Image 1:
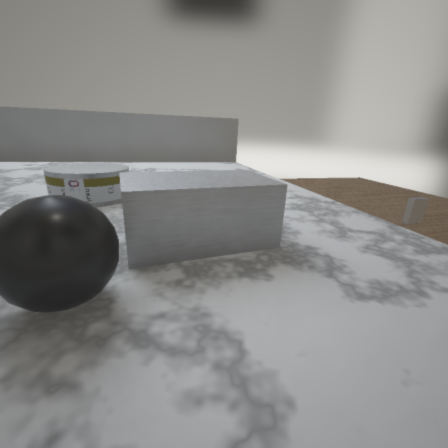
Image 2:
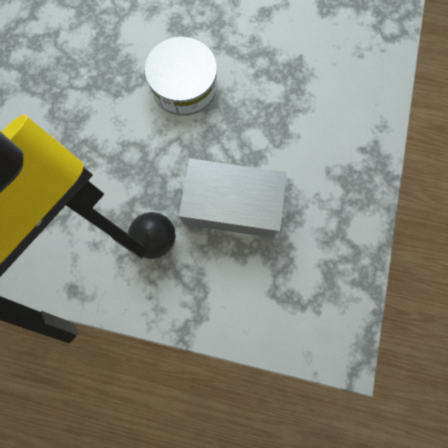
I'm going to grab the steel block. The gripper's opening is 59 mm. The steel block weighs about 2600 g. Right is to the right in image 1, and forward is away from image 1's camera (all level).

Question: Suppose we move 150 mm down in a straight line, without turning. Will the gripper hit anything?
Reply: Yes.
